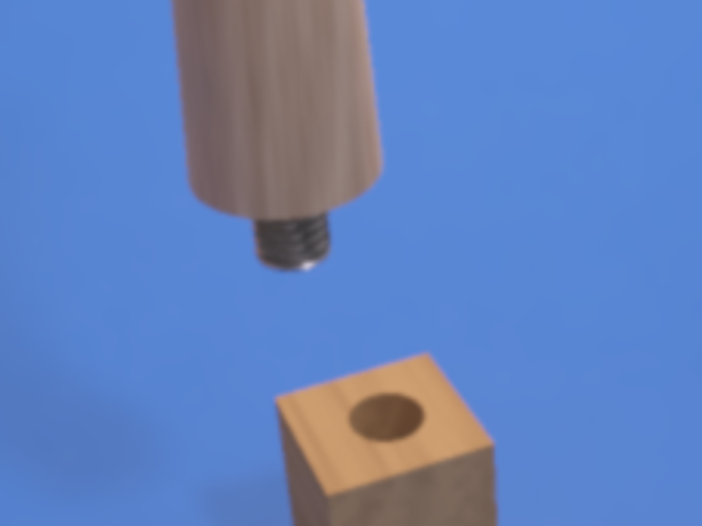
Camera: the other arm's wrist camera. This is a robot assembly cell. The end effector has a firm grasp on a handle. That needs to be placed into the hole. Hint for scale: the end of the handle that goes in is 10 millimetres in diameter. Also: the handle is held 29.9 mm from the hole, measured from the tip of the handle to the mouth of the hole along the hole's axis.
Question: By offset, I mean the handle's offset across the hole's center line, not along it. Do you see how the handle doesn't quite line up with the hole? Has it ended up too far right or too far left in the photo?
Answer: It's ended up too far left.

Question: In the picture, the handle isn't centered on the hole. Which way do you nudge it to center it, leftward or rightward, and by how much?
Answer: Rightward, 9.8 mm

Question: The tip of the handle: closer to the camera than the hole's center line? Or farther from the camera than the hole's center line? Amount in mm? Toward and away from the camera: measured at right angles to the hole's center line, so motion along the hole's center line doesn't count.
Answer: 2.5 mm closer

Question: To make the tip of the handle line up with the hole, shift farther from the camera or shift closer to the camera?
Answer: Farther

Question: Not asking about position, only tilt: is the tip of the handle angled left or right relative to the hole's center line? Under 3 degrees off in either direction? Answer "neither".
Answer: neither
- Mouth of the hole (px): [386, 416]
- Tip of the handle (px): [293, 252]
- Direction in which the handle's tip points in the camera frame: [0.11, 0.86, 0.50]
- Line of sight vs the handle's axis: 58 degrees
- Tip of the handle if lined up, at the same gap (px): [369, 233]
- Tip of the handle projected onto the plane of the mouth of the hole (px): [316, 435]
